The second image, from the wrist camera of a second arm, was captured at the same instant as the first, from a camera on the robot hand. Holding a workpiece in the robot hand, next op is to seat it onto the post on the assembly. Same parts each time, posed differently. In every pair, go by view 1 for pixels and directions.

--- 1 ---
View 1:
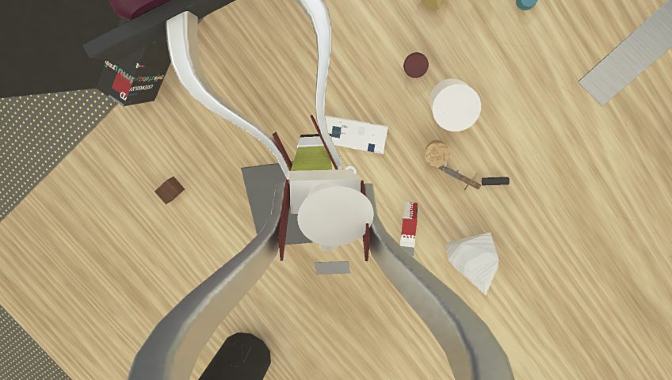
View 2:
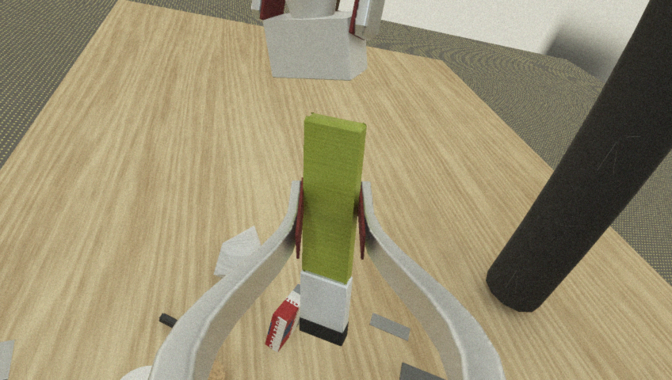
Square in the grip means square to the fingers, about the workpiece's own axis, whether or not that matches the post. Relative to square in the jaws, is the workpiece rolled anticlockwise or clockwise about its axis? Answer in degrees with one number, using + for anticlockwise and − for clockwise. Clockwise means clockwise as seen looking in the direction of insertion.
0
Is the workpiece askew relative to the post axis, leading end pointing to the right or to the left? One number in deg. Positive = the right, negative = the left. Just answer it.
-8
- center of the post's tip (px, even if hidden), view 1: (310, 183)

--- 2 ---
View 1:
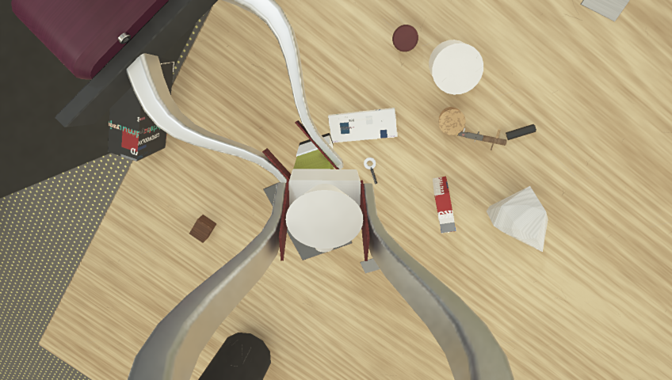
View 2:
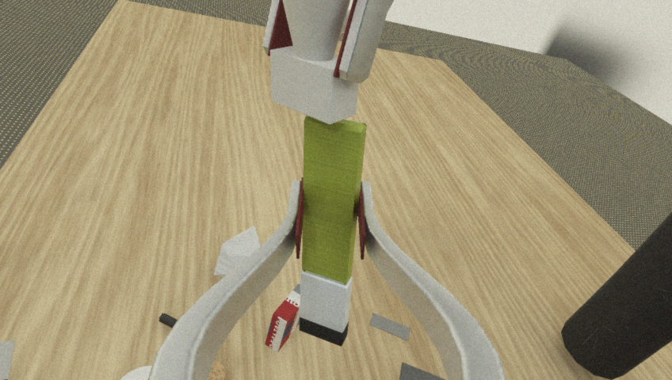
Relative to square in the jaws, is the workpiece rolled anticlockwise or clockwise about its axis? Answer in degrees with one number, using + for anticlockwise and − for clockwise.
0
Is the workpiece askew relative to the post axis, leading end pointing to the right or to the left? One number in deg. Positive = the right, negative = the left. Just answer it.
0
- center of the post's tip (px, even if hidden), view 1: (310, 191)

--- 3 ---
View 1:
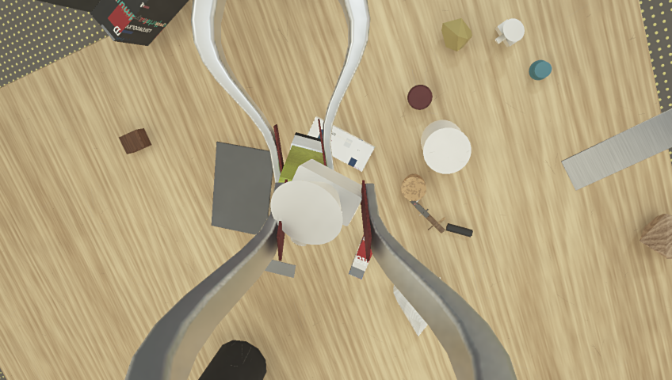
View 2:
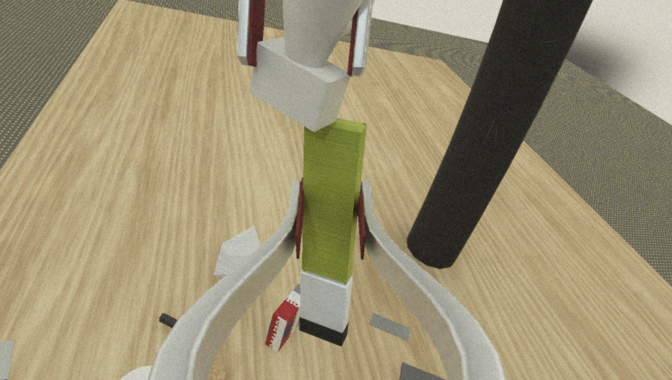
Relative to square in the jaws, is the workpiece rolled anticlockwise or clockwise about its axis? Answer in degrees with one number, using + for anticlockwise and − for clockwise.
-25
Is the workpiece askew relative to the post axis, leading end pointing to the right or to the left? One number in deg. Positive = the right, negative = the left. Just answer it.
+14
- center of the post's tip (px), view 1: (300, 189)
